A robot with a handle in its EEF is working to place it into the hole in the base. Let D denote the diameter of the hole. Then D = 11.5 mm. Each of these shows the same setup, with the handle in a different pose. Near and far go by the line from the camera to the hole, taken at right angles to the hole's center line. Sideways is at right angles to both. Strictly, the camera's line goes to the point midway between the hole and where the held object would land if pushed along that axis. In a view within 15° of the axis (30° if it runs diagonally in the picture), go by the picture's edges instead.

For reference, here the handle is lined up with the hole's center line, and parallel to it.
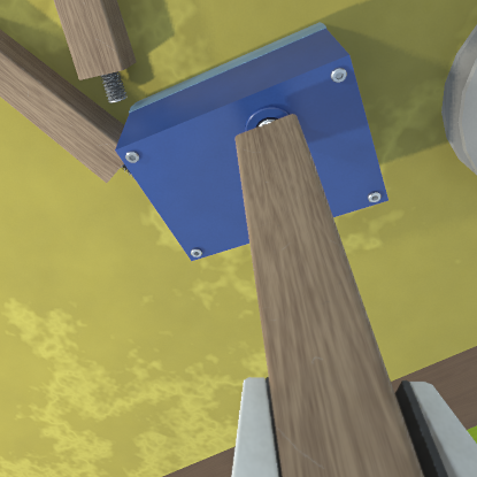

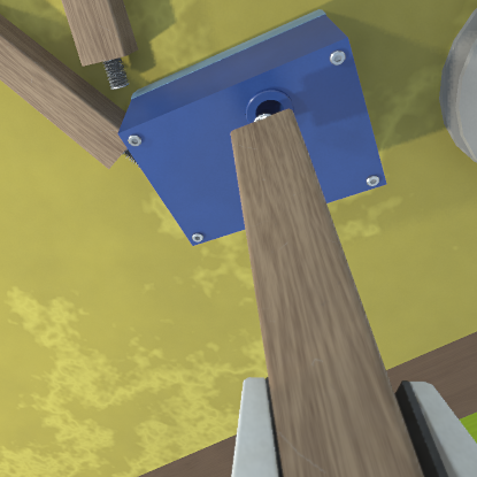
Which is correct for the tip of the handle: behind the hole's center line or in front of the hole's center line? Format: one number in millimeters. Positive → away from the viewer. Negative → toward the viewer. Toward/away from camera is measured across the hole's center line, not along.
+1.1
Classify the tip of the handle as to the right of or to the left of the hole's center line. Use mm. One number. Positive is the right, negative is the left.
-2.8
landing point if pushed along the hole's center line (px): (263,116)
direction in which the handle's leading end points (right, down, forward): [0.00, -0.57, 0.82]

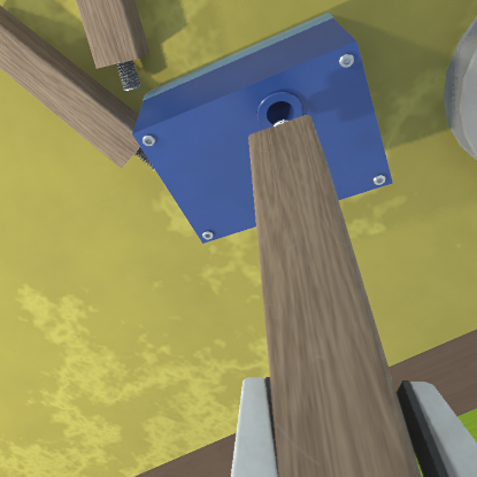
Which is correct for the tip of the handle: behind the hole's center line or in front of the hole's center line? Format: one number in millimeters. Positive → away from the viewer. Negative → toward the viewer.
+1.7
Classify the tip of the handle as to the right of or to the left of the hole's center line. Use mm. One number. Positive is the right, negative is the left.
-0.5
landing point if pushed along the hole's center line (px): (280,117)
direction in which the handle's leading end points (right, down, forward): [0.08, -0.54, 0.84]

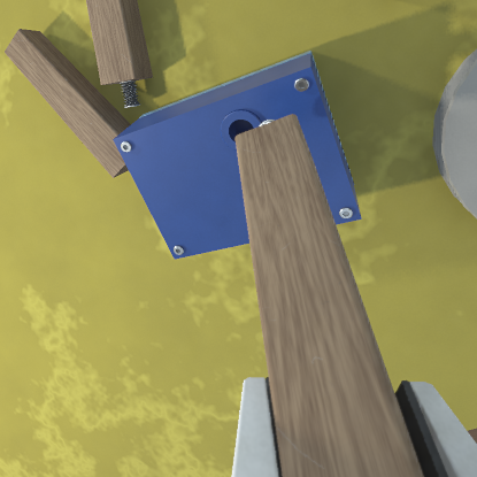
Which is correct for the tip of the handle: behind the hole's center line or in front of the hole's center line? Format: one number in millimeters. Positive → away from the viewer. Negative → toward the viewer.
-10.0
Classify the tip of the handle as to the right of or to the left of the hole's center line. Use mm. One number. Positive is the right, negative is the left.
+10.8
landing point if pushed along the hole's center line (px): (272,119)
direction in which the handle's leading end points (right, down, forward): [0.02, -0.54, 0.84]
